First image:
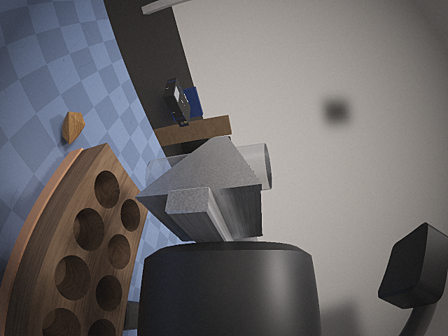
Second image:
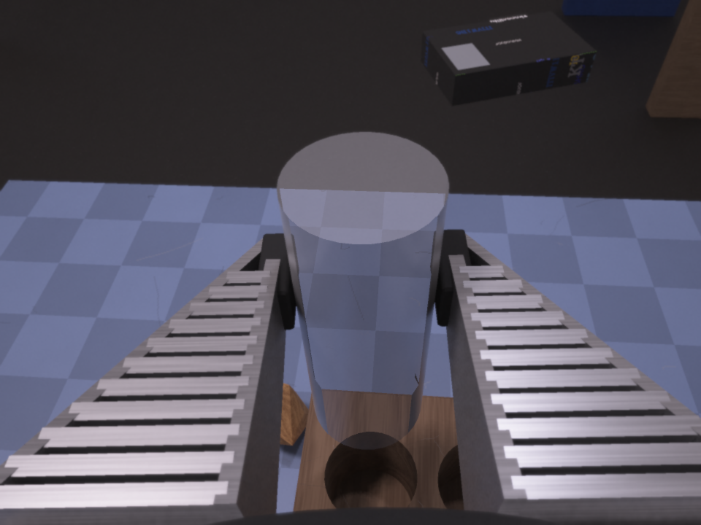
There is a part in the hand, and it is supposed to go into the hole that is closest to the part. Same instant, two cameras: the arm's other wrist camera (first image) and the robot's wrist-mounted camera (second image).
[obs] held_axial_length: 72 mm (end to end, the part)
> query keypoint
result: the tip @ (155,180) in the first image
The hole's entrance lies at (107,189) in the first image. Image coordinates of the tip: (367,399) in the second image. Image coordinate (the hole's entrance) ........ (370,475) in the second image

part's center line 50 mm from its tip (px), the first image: (230,170)
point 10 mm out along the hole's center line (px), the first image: (117,188)
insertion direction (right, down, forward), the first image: [-0.98, 0.13, 0.13]
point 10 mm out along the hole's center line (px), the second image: (370,462)
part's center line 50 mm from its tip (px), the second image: (364,272)
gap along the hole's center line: 43.6 mm
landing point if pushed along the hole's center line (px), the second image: (369,466)
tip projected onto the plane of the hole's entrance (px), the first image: (108,186)
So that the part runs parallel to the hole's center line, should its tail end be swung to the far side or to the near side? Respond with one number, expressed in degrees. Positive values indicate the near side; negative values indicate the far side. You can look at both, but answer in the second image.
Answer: 0
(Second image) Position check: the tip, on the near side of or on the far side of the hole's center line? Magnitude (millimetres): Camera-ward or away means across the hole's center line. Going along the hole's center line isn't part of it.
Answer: far side, 2.8 mm
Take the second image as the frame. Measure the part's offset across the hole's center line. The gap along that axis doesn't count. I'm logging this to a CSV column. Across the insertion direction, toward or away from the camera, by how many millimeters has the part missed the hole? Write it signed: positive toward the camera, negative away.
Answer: -2.8
